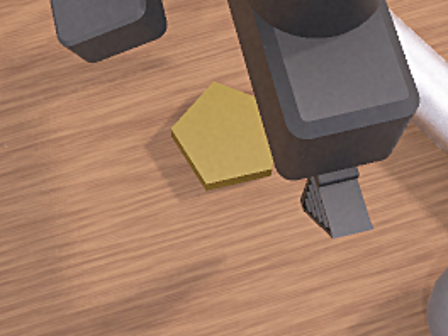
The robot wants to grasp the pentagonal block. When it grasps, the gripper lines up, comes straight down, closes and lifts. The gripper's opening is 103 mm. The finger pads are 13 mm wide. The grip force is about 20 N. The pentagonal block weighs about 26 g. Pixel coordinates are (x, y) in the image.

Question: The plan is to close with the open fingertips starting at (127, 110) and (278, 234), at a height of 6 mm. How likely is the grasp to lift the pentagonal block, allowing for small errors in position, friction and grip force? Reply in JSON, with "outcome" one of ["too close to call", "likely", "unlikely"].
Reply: {"outcome": "too close to call"}
